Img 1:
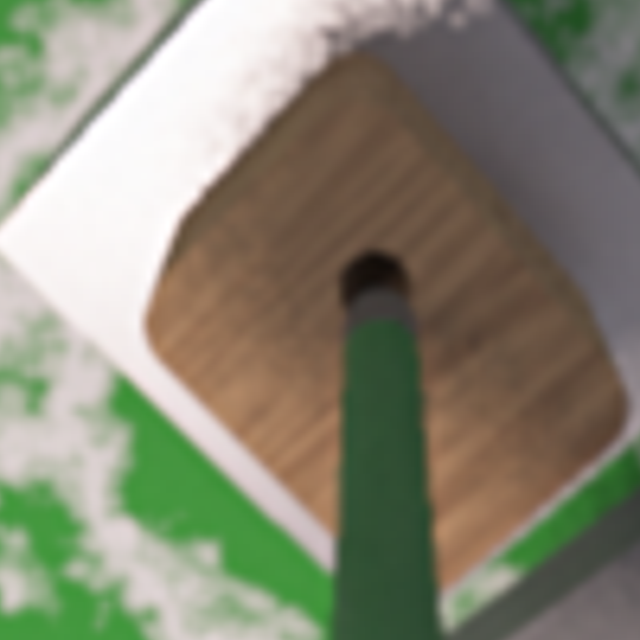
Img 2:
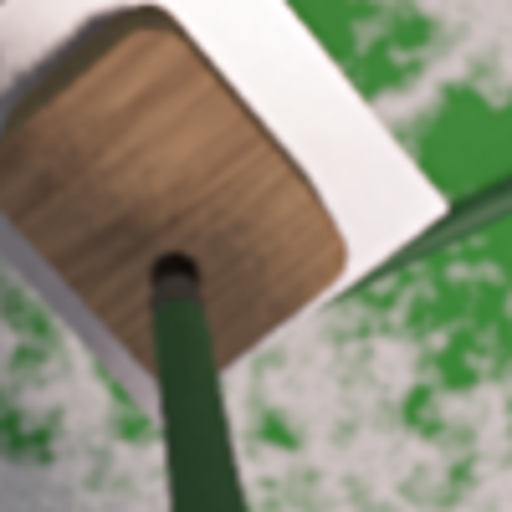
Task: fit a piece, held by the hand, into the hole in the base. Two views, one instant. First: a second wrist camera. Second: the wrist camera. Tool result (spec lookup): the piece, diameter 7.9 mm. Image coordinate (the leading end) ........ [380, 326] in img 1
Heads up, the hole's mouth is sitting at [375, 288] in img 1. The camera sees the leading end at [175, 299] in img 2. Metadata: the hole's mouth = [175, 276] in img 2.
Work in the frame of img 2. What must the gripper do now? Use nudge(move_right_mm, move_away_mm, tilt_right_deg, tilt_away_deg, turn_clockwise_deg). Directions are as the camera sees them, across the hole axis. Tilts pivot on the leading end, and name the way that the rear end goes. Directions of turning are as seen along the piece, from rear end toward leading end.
nudge(0.3, 0.7, -1, 0, 0)
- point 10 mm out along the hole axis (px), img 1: [376, 312]
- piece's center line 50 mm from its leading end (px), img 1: [384, 491]

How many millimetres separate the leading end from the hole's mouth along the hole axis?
Can't tell exactly at this size: roughly 0 to 18 mm. A closer look would settle it.
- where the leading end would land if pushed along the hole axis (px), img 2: [172, 272]
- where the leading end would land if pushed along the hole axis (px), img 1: [378, 293]

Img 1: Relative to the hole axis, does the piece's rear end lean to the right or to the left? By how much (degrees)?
left, 1°
